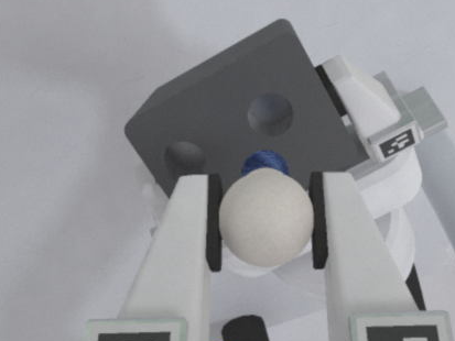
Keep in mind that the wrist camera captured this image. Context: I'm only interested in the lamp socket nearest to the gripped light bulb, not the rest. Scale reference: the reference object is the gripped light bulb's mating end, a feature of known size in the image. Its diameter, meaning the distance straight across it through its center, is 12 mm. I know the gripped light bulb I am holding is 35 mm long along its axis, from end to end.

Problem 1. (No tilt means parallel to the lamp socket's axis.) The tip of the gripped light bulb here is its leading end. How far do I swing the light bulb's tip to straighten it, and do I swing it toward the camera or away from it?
2°, away from the camera
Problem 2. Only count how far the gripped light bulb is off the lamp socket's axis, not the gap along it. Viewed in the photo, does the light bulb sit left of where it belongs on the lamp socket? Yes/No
Yes
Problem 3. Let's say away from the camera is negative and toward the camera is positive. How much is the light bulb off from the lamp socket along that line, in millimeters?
-7.9 mm
